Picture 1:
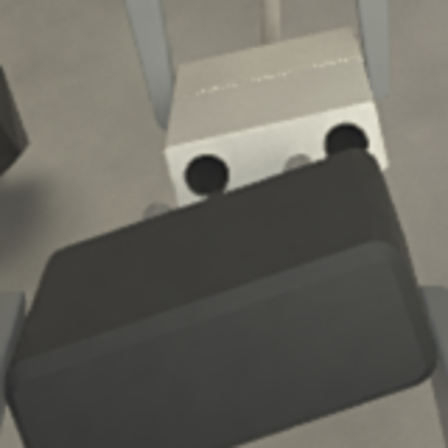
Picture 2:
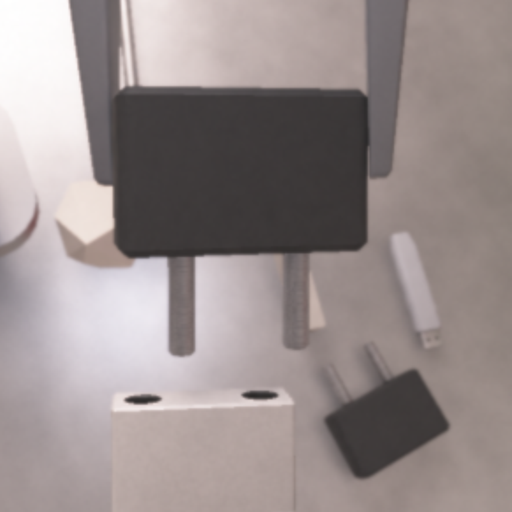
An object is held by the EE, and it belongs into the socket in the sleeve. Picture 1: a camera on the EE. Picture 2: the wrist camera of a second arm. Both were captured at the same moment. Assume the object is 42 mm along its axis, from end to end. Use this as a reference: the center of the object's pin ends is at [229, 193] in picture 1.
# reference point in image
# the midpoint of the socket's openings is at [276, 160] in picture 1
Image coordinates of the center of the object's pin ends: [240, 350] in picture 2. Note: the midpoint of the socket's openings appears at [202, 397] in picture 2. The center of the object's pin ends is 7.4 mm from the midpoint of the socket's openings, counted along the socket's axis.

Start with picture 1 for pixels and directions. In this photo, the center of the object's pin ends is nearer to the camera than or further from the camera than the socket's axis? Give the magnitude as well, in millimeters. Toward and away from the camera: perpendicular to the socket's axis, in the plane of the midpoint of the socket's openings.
Further, 0.9 mm
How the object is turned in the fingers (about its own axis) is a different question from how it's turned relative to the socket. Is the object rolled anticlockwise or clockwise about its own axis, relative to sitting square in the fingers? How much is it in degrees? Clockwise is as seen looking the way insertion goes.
Anticlockwise, 19.5°
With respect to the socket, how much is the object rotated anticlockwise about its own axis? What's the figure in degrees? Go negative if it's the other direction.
+6.4
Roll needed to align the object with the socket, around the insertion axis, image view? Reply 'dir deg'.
cw 6.4
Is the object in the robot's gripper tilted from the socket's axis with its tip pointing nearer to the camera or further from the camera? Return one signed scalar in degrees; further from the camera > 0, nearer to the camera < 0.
+2.8
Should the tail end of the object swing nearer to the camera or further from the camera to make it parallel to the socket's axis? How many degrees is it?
Further, 2.8°
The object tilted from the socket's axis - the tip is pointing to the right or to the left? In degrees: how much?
Right, 0.5°
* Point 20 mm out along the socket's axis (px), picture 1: [281, 234]
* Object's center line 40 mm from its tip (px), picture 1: [220, 370]
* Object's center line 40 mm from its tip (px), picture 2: [238, 102]
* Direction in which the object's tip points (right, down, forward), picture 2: [0.01, 1.00, 0.05]
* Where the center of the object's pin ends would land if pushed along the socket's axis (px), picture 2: [240, 396]
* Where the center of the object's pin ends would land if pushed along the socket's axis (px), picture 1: [230, 167]
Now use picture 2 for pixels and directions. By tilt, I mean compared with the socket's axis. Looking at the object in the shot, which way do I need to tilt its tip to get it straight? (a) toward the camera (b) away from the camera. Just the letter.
a
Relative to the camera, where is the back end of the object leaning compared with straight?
Toward the camera
